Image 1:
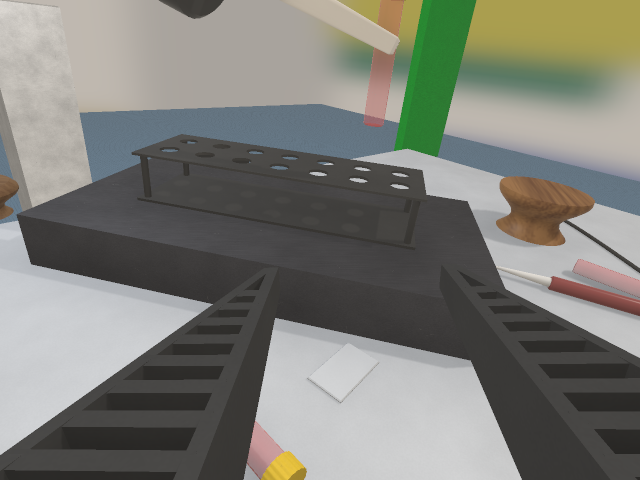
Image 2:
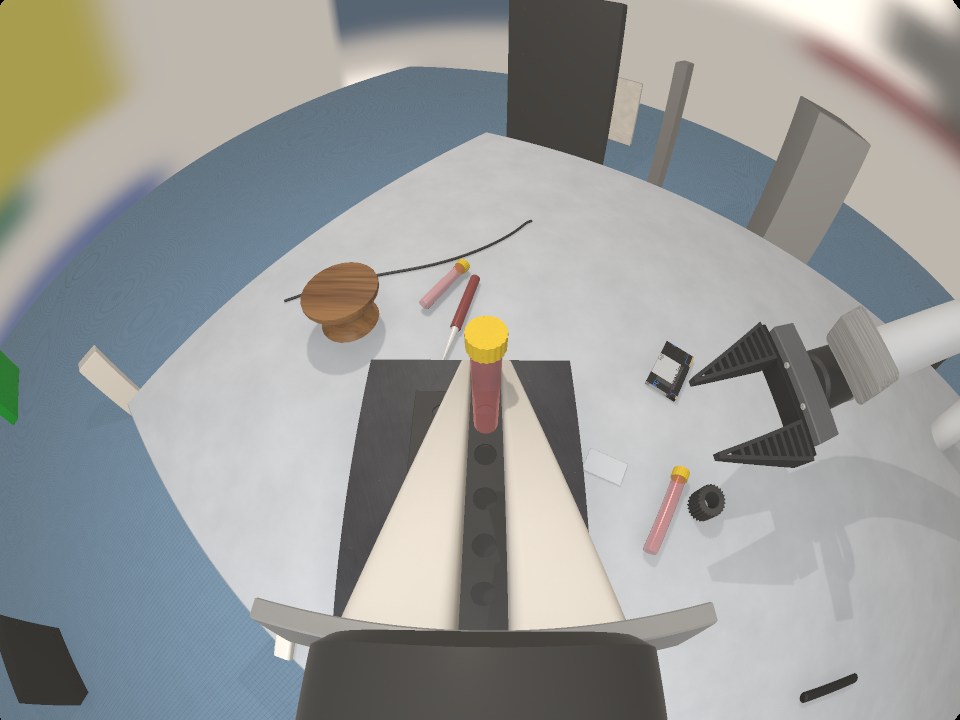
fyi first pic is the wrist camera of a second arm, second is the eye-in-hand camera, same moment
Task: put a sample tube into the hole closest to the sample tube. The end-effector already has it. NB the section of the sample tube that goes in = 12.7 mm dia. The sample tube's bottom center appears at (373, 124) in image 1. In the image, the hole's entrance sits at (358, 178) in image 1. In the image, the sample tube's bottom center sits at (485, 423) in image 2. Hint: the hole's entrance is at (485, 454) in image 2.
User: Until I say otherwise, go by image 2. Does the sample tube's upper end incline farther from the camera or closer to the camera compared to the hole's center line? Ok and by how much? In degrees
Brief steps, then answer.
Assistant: Bottom at (485, 423)
50 mm back along its center line: (486, 372)
If it were straight, that would be at (486, 372)
The difference has a component of 0.9 px closer to the camera
At about 2.01 px/mm, that's 0.9 / 2.01 = 0.4 mm
Its upper end leans asin(0.4 / 50) = 0° that way
Answer: 0°
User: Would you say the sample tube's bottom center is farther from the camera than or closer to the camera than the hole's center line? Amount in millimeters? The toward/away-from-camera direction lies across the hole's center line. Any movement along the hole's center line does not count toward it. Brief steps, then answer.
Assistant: Image 2: bottom at (485, 423), hole at (485, 454)
Image 1: bottom at (373, 124), hole at (358, 178)
Let g be the gap along the axis, d the offset away from image 2's camera, and s the offset to the right in image 2
s ≈ 0.1 mm
In image 2 it looks 16.6 mm out along the axis: 0.35 g + 0.94 d = 16.6
In image 1 it looks 34.8 mm out along the axis: 0.95 g - 0.02 d - 0.3 s = 34.8
Solving: g = 36.7 mm, d = 4.0 mm
Answer: farther, 4.0 mm
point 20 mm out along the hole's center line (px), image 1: (363, 149)
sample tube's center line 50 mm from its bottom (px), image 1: (386, 36)
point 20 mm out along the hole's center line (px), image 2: (485, 442)
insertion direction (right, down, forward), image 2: [0.01, 0.57, 0.82]
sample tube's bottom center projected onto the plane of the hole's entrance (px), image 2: (485, 448)
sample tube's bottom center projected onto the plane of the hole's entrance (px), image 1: (364, 179)
